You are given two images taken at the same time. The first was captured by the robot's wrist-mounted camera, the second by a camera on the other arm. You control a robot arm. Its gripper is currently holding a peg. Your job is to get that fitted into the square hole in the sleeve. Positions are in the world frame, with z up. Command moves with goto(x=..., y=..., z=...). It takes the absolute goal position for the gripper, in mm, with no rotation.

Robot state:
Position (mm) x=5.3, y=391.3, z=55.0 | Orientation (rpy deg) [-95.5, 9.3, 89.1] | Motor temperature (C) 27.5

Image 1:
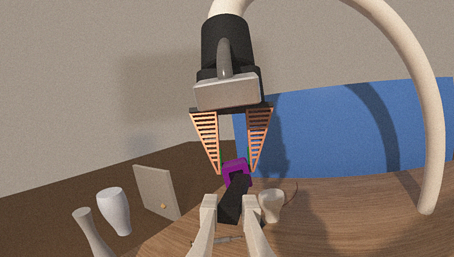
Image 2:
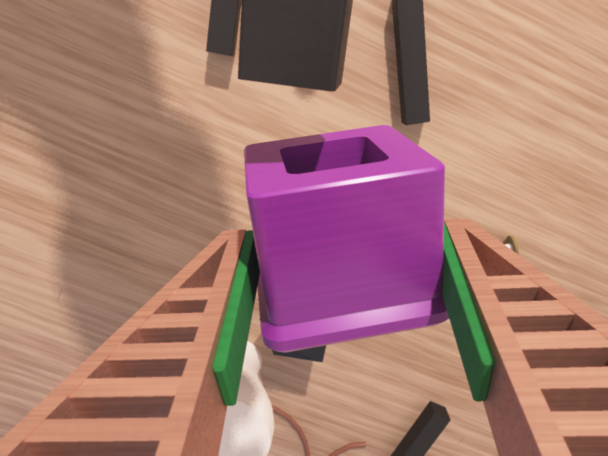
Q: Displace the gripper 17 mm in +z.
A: goto(x=5.3, y=391.3, z=72.0)
